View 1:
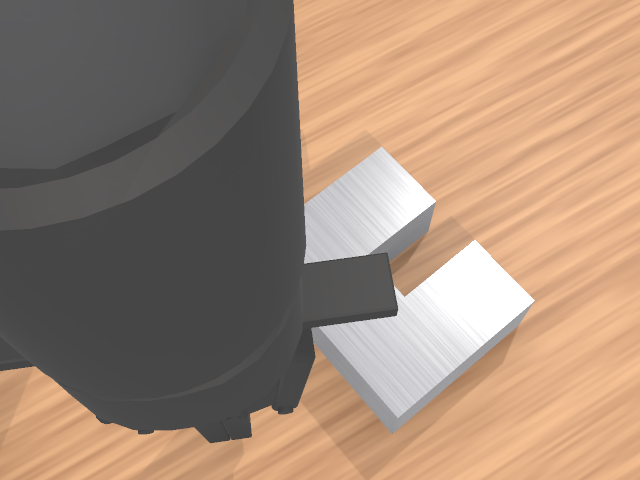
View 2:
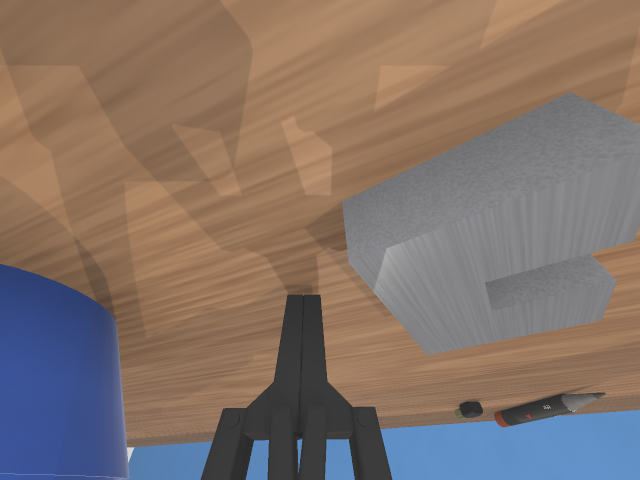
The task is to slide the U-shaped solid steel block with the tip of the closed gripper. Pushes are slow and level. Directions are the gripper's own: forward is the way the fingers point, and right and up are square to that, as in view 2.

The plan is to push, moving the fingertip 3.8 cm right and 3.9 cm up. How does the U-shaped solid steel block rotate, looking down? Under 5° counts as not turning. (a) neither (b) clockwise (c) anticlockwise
b

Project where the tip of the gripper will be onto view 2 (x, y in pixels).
[408, 246]

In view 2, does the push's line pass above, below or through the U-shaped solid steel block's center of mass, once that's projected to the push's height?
Above it

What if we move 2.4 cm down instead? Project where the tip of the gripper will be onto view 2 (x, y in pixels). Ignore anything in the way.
[306, 328]

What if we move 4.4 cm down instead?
[308, 343]
